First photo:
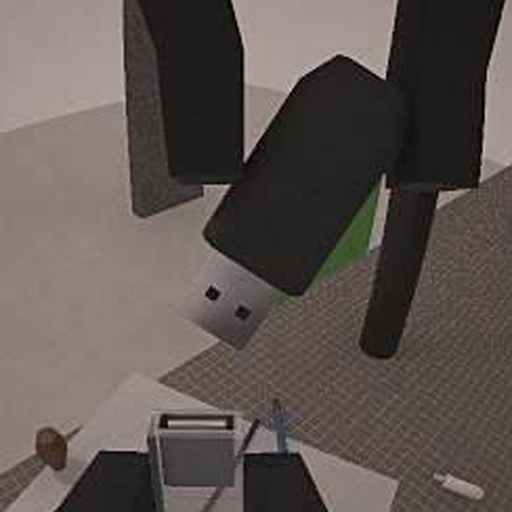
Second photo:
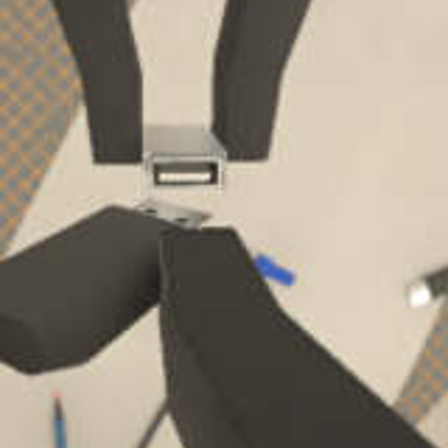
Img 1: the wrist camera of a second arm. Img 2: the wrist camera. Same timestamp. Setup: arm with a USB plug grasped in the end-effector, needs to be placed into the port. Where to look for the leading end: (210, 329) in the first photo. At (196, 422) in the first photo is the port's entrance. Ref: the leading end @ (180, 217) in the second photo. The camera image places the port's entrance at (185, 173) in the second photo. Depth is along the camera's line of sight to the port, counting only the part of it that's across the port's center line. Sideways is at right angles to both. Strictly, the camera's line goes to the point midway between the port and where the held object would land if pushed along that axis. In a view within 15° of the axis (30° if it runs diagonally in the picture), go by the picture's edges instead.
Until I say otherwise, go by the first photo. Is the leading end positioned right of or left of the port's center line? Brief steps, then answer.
Leading end at (210, 329), port at (196, 422)
Gap along the axis ≈ 14.7 mm
Pushed straight in, it lands at (212, 409)
Its miss has a component of 16.5 px right
Scale that way ≈ 6.0 px/mm
Offset = 16.5 / 6.0 = 2.8 mm
So: Right
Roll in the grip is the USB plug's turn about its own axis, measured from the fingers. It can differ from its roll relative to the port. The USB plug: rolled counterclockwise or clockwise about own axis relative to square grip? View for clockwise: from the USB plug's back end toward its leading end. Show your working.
Across its leading end, its midline runs from (177, 309) to (242, 349)
Square in the fingers, that would run from (177, 310) to (242, 347)
So it's rolled about 7° clockwise
So: Clockwise
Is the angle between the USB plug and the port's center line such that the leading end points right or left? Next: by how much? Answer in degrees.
Left, 32°
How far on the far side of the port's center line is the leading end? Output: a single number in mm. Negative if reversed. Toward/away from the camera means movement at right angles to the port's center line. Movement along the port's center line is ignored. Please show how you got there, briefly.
The first photo: leading end at (210, 329), port at (196, 422)
The second photo: leading end at (180, 217), port at (185, 173)
Let g be the gap along the axis, d the offset away from the first photo's camera, and s the offset to the right in the first photo
s ≈ 2.7 mm
In the first photo it looks 14.3 mm out along the axis: 0.83 g + 0.55 d - 0.01 s = 14.3
In the second photo it looks 6.5 mm out along the axis: 0.27 g + 0.91 d - 0.32 s = 6.5
Solving: g = 14.8 mm, d = 3.7 mm
So: 3.7
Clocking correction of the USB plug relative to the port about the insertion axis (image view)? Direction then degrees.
CCW 7 deg
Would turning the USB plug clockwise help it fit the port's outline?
No.
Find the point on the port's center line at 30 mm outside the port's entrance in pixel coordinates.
(189, 238)
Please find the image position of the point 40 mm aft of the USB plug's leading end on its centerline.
(353, 109)
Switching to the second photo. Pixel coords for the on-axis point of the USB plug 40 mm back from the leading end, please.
(29, 318)
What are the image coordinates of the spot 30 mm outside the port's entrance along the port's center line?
(208, 225)
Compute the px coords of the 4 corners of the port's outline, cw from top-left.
(153, 161), (218, 160), (217, 184), (153, 186)
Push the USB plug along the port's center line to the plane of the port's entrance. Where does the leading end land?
(172, 193)
